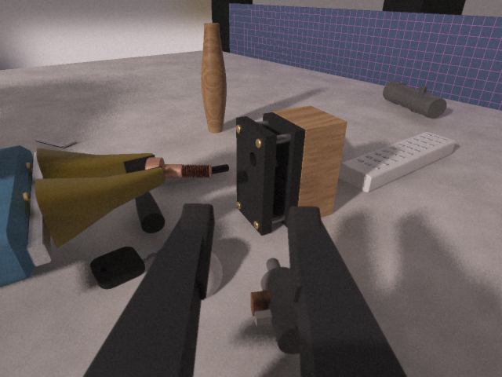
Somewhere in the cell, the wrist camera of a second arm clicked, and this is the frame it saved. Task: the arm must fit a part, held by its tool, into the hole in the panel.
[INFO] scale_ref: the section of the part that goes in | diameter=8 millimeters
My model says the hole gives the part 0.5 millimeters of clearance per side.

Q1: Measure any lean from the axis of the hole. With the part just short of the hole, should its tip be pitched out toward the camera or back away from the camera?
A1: Back away from the camera
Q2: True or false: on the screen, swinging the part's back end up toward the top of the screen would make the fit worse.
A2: True
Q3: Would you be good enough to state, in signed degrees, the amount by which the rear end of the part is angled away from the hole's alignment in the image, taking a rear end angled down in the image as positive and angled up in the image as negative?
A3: -12.4°
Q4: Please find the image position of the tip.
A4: (211, 171)
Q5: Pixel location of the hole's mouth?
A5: (253, 159)
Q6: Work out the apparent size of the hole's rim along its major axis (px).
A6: 15
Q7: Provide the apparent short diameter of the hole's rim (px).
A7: 6
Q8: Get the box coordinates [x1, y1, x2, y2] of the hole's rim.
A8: [249, 152, 256, 166]
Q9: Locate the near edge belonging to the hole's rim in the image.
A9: (256, 158)
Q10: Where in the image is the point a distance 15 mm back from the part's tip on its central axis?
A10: (184, 171)
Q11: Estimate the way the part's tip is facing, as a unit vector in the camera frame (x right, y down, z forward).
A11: [1.00, 0.01, 0.01]
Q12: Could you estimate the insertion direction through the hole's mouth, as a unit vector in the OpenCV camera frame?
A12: [0.88, -0.22, 0.41]
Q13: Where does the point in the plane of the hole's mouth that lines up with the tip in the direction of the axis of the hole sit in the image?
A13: (253, 162)
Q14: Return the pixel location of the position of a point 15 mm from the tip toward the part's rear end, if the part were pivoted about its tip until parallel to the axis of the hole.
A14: (185, 176)
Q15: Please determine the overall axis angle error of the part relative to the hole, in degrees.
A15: 27.3
